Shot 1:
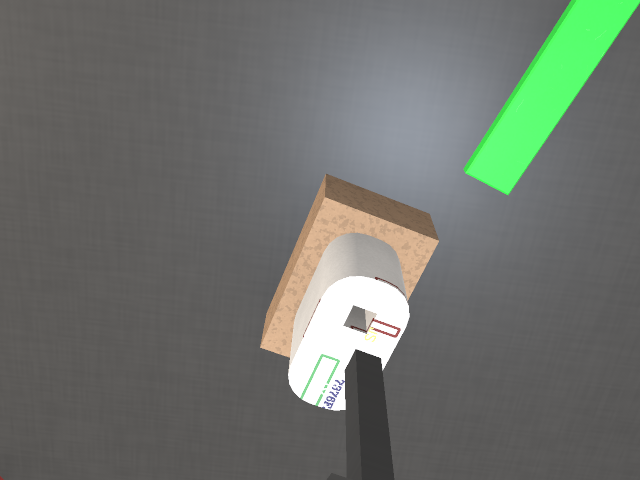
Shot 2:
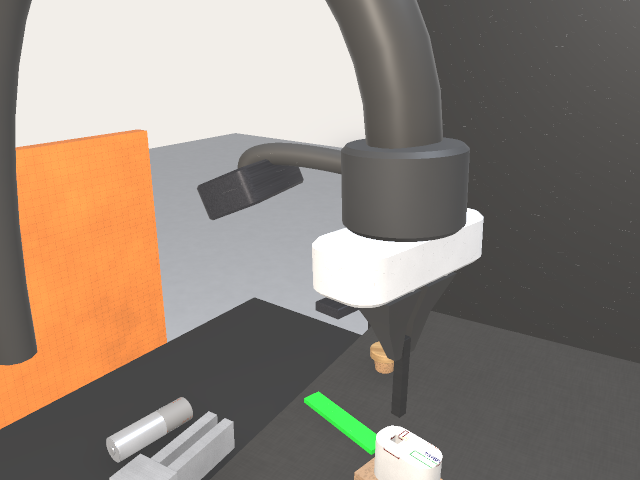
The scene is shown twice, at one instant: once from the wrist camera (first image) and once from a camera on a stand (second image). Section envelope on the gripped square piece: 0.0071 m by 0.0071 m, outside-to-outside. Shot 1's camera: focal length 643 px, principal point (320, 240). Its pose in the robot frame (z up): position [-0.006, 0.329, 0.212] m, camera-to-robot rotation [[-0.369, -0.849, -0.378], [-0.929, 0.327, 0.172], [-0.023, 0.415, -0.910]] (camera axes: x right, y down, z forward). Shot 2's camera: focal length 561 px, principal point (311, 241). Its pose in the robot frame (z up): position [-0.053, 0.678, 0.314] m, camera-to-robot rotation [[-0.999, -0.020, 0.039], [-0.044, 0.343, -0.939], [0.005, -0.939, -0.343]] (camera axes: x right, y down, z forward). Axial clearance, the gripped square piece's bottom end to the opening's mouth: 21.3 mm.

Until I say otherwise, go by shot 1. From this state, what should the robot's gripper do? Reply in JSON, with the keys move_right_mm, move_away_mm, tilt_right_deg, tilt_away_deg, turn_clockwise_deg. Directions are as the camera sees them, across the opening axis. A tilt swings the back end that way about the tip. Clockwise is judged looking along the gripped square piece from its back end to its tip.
{"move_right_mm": 0.1, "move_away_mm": 0.0, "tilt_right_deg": 0, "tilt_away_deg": 0, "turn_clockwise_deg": 0}
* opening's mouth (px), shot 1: (360, 319)
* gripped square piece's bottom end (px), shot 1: (362, 363)
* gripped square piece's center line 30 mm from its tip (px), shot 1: (367, 445)
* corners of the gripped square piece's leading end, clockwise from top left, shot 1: (355, 348), (381, 357), (369, 378), (344, 369)
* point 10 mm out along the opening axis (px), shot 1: (361, 339)
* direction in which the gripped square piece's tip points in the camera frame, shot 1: [0.02, -0.41, 0.91]
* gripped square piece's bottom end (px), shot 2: (398, 413)
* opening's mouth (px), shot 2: (396, 439)
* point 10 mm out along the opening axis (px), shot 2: (397, 427)
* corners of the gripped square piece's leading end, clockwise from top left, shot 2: (391, 413), (397, 409), (405, 413), (399, 418)
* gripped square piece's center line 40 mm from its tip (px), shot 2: (401, 362)
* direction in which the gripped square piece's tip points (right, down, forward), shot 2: [0.00, 0.94, 0.34]
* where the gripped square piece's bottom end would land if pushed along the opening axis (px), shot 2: (396, 439)
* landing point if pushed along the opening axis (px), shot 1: (359, 319)
